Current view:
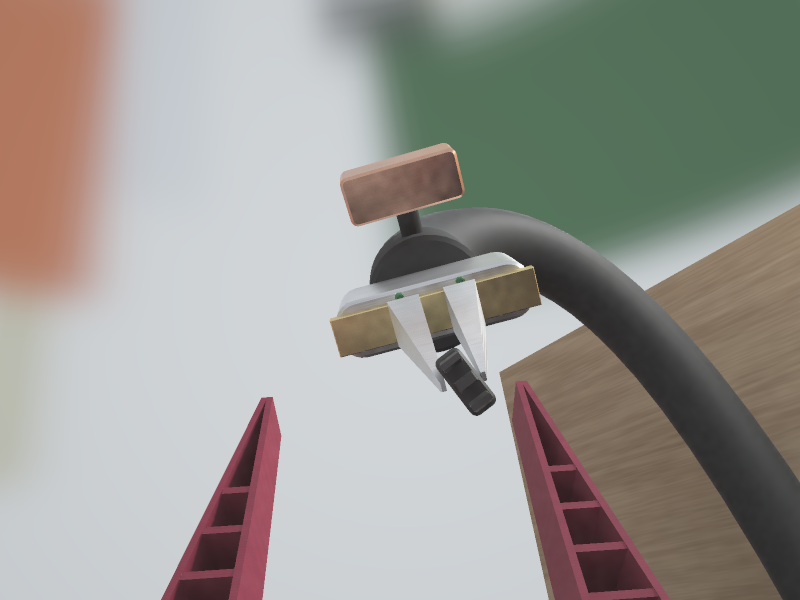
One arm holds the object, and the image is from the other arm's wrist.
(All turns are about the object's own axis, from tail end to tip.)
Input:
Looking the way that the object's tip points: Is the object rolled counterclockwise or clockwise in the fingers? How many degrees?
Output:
Clockwise, 23 degrees

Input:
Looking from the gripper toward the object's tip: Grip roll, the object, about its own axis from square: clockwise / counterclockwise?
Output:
Clockwise

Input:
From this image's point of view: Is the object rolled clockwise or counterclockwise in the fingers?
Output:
Counterclockwise

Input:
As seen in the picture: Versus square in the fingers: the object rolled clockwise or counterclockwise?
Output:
Counterclockwise
